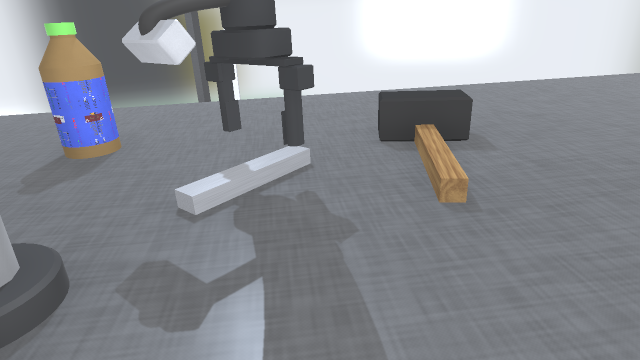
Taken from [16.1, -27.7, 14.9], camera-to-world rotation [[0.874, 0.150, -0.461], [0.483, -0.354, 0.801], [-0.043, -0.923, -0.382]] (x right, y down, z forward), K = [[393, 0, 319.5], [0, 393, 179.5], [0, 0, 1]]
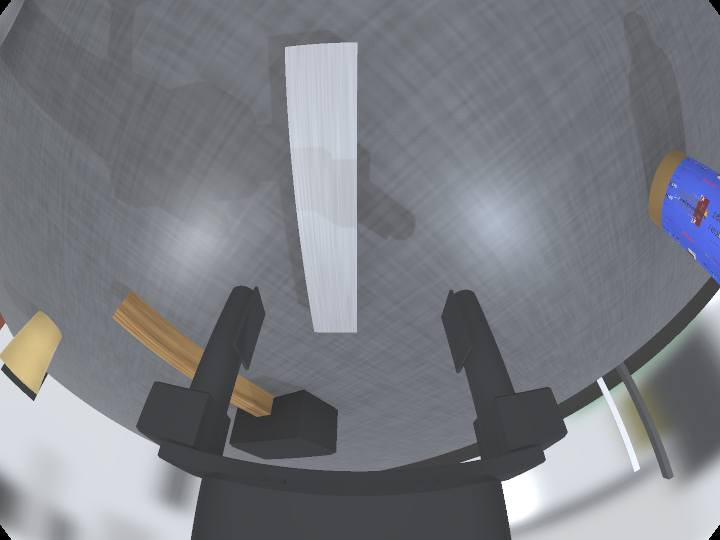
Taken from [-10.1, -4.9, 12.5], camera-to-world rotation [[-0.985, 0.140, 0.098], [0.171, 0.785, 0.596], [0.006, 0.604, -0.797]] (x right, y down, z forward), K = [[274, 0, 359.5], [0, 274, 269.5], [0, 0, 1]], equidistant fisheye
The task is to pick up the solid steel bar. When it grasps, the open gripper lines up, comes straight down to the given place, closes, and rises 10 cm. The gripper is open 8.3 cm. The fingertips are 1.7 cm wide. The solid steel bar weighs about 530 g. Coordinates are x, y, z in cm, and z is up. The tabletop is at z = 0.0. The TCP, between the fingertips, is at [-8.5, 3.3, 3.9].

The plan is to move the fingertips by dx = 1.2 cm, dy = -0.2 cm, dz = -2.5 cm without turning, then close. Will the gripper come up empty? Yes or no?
No

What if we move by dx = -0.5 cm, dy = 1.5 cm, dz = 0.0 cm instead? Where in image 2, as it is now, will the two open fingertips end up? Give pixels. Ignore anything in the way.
[284, 322] and [454, 324]
